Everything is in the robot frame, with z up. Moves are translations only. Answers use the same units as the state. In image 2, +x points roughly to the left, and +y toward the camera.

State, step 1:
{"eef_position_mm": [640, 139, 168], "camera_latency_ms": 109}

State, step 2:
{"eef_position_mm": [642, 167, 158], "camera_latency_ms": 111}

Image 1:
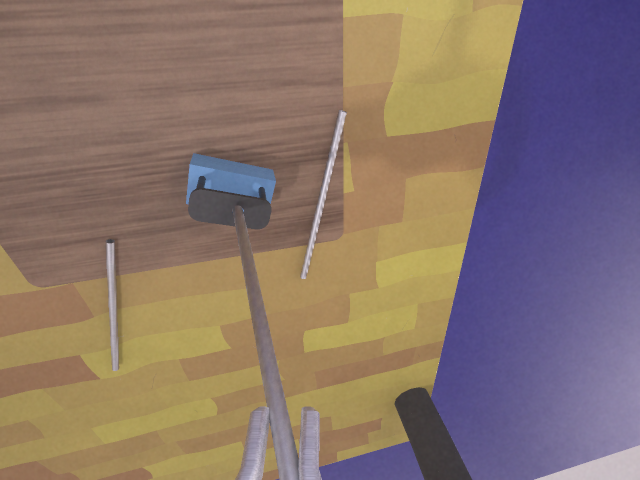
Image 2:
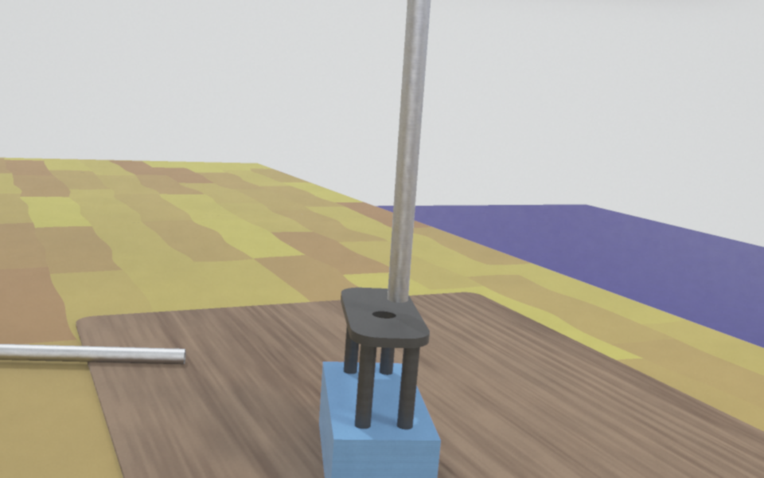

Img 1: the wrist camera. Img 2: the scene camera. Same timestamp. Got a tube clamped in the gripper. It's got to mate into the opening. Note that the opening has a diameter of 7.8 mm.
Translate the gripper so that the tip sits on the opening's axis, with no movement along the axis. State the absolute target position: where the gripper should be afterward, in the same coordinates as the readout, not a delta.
[646, 169, 158]
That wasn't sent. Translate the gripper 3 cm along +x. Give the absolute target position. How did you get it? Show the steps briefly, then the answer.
Now at [642, 167, 158]
Move by [30, 0, 0]
x: 642 + 30 = 672
y: 167 + 0 = 167
z: 158 + 0 = 158
So: [672, 167, 158]
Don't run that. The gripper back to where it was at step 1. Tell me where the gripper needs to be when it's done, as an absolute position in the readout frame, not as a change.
[640, 139, 168]
